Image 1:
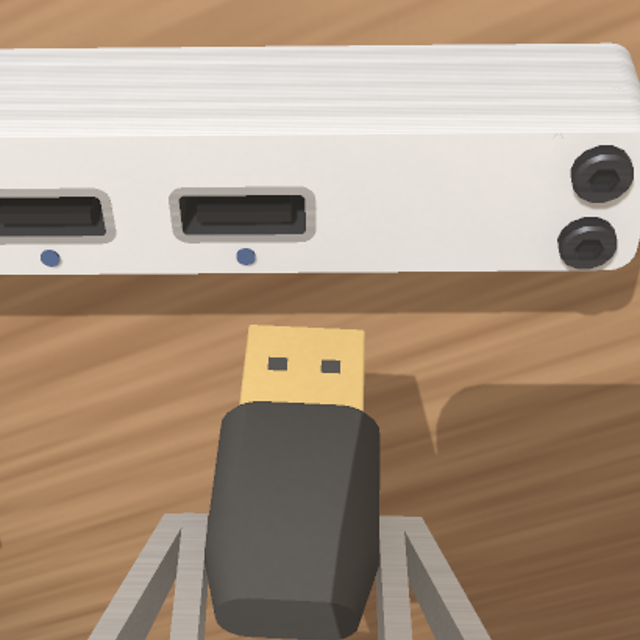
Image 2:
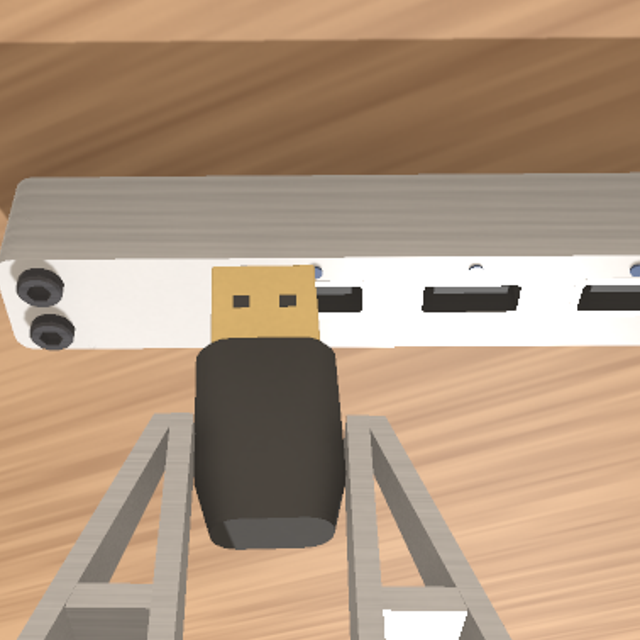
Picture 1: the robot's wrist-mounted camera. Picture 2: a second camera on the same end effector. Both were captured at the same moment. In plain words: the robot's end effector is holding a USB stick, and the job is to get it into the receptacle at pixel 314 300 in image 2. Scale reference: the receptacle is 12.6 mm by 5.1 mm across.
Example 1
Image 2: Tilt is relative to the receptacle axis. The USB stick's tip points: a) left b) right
a
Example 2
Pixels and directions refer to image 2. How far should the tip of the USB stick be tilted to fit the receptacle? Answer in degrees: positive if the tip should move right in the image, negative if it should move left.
+3°
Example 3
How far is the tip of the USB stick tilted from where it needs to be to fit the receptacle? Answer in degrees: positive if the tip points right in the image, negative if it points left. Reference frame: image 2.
-3°
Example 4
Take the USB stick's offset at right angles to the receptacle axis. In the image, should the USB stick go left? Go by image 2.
No
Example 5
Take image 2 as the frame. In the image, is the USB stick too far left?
Yes
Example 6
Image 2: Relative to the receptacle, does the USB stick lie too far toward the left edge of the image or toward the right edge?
It lies too far toward the left edge.
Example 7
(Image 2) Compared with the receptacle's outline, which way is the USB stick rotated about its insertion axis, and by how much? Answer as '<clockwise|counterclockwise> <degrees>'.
clockwise 2
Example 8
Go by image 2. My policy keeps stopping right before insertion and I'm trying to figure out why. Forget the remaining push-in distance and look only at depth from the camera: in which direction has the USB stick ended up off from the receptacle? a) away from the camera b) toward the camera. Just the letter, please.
b
